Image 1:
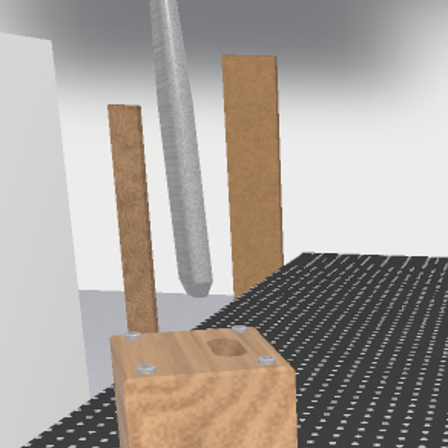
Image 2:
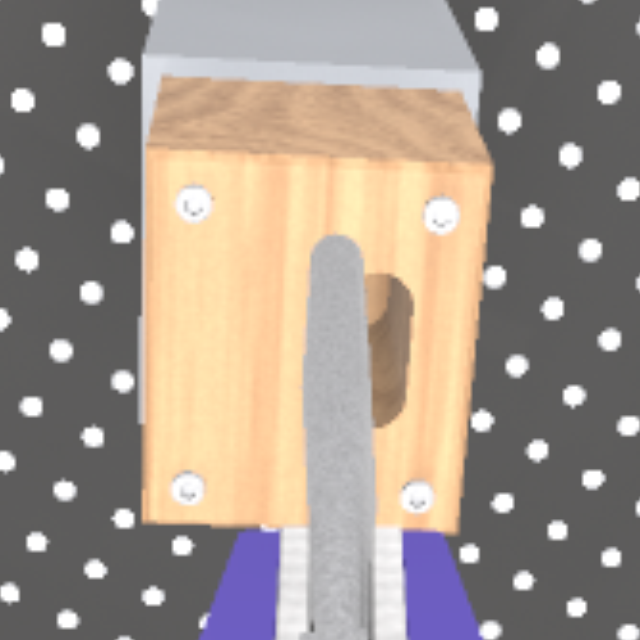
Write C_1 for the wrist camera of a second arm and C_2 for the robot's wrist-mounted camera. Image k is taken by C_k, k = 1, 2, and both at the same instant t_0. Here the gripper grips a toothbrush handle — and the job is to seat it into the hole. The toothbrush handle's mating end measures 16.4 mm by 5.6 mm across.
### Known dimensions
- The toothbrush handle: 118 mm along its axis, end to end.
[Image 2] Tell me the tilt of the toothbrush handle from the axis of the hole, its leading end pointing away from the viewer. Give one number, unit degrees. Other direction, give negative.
4
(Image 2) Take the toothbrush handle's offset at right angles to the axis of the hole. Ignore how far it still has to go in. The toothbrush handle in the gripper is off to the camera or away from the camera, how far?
To the camera, 11 mm.
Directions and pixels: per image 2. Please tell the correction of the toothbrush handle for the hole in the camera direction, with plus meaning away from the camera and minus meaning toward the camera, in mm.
+11 mm
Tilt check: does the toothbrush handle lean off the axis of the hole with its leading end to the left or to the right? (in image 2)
Right
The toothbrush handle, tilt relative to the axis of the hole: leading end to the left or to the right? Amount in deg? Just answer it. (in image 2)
2° right
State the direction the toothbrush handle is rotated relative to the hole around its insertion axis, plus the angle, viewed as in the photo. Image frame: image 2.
counterclockwise, 7°
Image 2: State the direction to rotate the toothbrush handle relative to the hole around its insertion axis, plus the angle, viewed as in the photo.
clockwise, 7°
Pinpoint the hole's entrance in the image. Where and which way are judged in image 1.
(226, 347)
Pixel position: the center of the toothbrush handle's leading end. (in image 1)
(197, 295)
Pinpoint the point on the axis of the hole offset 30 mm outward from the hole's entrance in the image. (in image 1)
(219, 226)
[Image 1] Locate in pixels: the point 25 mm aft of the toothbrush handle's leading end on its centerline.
(185, 194)
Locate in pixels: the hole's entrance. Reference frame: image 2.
(374, 352)
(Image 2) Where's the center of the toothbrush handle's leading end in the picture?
(340, 301)
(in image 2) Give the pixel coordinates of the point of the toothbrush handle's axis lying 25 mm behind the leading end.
(340, 371)
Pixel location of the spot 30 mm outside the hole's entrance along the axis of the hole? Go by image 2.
(390, 457)
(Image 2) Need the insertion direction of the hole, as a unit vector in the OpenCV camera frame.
[-0.04, -0.46, 0.88]
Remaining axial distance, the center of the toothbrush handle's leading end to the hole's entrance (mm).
12 mm
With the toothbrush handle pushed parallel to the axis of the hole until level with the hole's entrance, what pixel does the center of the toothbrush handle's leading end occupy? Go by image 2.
(336, 267)
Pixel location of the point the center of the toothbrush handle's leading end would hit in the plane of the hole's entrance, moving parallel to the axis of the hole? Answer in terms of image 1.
(200, 339)
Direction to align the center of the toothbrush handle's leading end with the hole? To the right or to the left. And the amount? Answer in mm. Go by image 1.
6 mm right
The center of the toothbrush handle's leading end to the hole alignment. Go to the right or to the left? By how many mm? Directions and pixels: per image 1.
6 mm right
